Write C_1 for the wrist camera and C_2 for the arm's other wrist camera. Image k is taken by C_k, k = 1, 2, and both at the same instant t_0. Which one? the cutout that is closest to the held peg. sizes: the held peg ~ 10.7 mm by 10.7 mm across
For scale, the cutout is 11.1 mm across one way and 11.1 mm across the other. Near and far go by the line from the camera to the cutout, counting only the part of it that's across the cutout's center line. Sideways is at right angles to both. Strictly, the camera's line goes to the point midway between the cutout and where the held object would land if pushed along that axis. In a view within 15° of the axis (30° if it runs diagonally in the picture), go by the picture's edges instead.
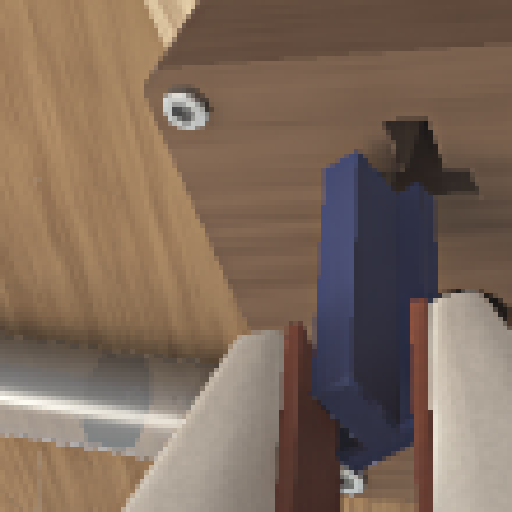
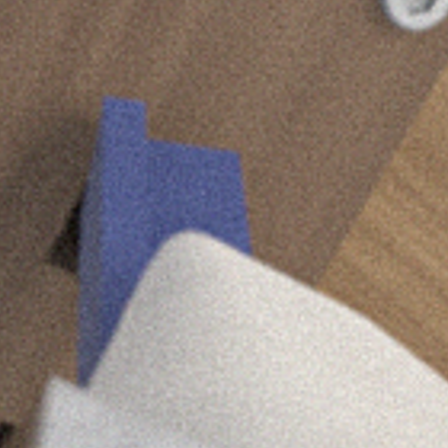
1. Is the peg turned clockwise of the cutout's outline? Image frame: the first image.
No.
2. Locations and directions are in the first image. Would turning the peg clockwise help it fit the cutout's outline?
Yes.
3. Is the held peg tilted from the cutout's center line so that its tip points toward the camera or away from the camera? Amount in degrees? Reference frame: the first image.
9 deg away
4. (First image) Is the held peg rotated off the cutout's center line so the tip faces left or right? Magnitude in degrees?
13 deg left
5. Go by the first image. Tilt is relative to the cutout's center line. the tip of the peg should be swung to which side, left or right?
right
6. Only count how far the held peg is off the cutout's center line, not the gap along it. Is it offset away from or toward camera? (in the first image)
Away
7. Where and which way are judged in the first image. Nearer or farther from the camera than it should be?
farther
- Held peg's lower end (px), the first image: (369, 186)
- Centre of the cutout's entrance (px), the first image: (419, 159)
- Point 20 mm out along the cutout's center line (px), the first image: (371, 290)
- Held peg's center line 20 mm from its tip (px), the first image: (366, 312)
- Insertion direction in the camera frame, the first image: [0.28, -0.52, 0.81]
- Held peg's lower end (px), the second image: (162, 164)
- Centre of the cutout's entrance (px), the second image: (140, 231)
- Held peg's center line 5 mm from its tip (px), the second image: (164, 199)
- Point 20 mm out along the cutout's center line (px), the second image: (182, 329)
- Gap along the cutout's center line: 2 mm
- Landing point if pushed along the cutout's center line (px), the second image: (158, 155)
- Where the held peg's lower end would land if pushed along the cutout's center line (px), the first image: (374, 172)
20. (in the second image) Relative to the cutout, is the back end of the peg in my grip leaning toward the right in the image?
No
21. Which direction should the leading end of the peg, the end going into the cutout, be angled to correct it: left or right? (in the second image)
left
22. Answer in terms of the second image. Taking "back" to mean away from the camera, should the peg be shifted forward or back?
back
